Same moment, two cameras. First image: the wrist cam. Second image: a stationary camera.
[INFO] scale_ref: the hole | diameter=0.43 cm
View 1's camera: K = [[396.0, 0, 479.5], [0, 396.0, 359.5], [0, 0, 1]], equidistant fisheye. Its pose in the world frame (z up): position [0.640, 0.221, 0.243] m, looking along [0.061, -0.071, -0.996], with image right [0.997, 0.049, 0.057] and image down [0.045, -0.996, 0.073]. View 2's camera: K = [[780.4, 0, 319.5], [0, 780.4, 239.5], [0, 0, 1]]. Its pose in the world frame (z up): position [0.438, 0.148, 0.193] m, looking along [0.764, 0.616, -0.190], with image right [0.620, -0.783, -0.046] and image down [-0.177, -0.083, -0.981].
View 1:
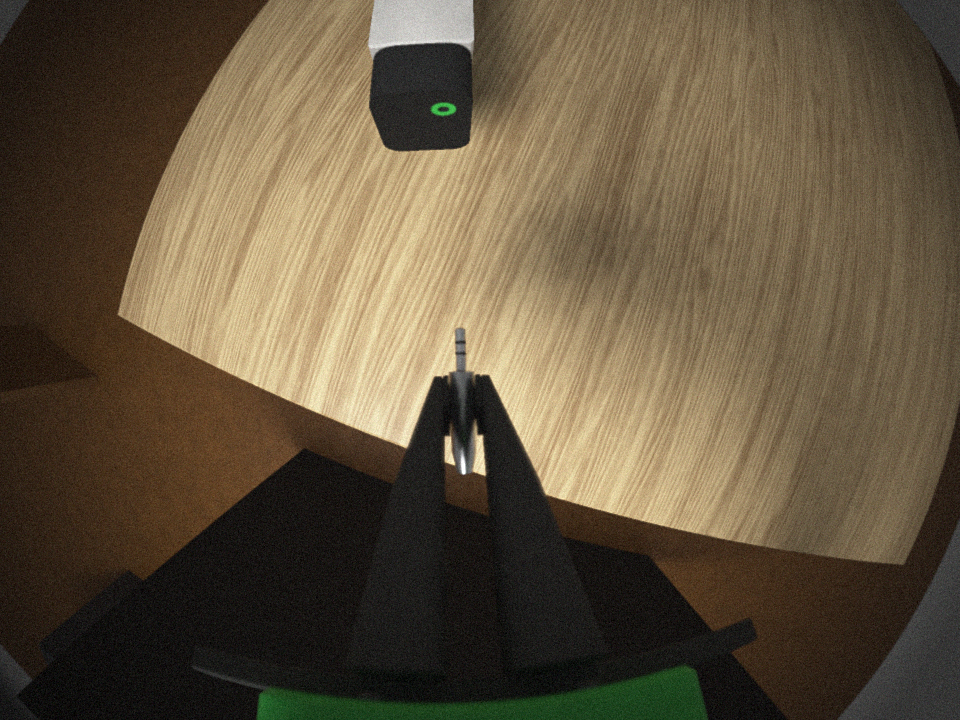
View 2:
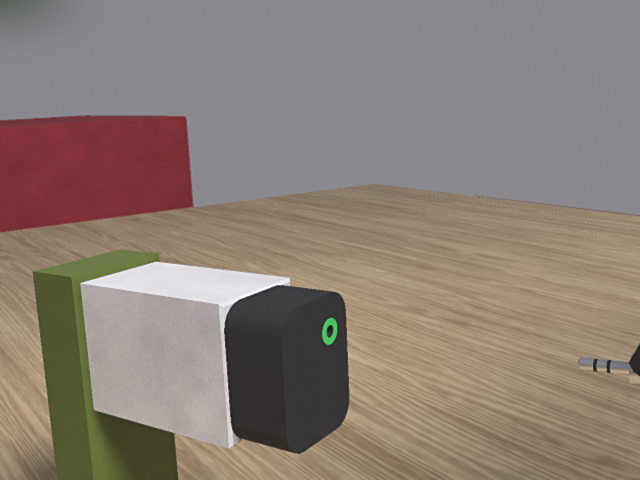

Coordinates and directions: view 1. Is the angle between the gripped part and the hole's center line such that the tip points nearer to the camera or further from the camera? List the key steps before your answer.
Tip at (459, 327)
30 mm back along its center line: (463, 420)
If it were straight, that would be at (462, 419)
The difference has a component of 1.2 px nearer to the camera
At about 0.69 px/mm, that's 1.2 / 0.69 = 1.7 mm
Its back end leans asin(1.7 / 30) = 3° that way, so its tip points further from the camera
Answer: further
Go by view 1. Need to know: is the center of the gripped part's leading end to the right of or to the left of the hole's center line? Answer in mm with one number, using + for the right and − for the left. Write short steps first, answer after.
Tip at (459, 327), hole at (443, 109)
Gap along the axis ≈ 79.1 mm
Pushed straight in, it lands at (455, 108)
Its miss has a component of 12.3 px to the right
Scale that way ≈ 2.82 px/mm
Offset = 12.3 / 2.82 = 4.4 mm
Answer: 4.4
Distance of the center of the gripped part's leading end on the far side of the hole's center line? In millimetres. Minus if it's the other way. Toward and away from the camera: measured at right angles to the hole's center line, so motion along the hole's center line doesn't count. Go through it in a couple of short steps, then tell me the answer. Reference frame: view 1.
View 1: tip at (459, 327), hole at (443, 109)
View 2: tip at (579, 363), hole at (329, 331)
Let g be the gap along the axis, d the offset away from view 1's camera, and s the offset to the right in view 1
s ≈ 4.4 mm
In view 1 it looks 66.7 mm out along the axis: 0.85 g + 0.53 d - 0.01 s = 66.7
In view 2 it looks -2.1 mm across the axis (down is positive): 0.94 d - 0.35 s = -2.1
Solving: g = 78.9 mm, d = -0.6 mm
Answer: -0.6
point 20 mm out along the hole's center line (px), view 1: (443, 156)
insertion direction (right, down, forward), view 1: [-0.03, -1.00, -0.07]
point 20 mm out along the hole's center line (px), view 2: (383, 339)
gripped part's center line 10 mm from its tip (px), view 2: (616, 367)
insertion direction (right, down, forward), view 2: [-0.83, -0.07, 0.56]
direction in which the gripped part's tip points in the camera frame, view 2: [-0.82, -0.01, 0.57]
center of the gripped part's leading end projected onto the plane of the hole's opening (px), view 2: (337, 325)
